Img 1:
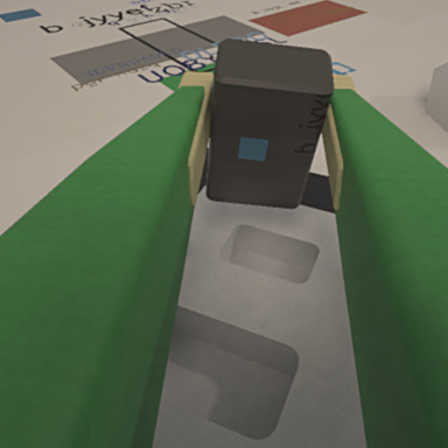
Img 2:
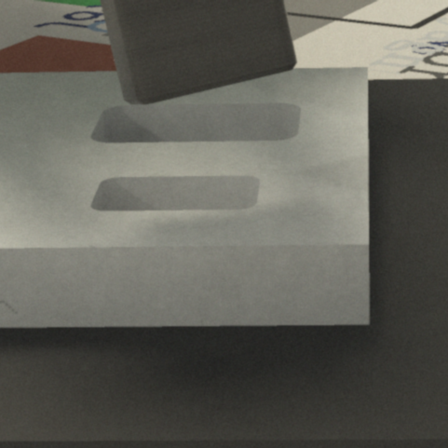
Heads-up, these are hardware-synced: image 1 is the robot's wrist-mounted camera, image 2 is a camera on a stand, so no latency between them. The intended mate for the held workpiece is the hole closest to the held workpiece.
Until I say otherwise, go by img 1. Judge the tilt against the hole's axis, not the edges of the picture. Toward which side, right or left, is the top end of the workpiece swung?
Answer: right
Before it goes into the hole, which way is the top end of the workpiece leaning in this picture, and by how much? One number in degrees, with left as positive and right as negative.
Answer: -6°
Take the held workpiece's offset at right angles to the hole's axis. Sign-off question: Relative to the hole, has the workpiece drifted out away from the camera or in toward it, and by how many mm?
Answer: Out away from the camera, 5.3 mm
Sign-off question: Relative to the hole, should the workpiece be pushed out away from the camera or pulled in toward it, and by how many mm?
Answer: In toward the camera, 5.3 mm
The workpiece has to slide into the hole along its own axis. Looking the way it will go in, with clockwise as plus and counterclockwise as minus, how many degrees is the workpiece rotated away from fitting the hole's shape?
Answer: -21°
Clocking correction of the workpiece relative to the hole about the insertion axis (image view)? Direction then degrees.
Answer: CW 21 deg
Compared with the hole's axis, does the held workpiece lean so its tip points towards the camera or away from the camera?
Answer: Away
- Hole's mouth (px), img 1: (269, 251)
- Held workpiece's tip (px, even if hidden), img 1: (253, 184)
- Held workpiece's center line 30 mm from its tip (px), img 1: (271, 83)
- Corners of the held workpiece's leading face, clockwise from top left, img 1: (213, 161), (295, 170), (296, 208), (208, 199)
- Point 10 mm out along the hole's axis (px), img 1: (270, 218)
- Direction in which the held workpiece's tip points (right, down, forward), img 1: [-0.11, 0.70, 0.71]
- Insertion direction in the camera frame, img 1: [-0.01, 0.87, 0.50]
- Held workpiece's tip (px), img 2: (211, 87)
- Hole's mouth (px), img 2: (176, 192)
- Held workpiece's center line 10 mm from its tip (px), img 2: (192, 6)
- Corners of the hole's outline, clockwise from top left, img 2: (102, 177), (261, 175), (255, 209), (87, 211)
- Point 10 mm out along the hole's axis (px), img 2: (172, 118)
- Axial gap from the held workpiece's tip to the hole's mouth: 15.0 mm
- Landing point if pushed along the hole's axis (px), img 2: (216, 201)
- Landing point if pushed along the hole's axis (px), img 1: (253, 235)
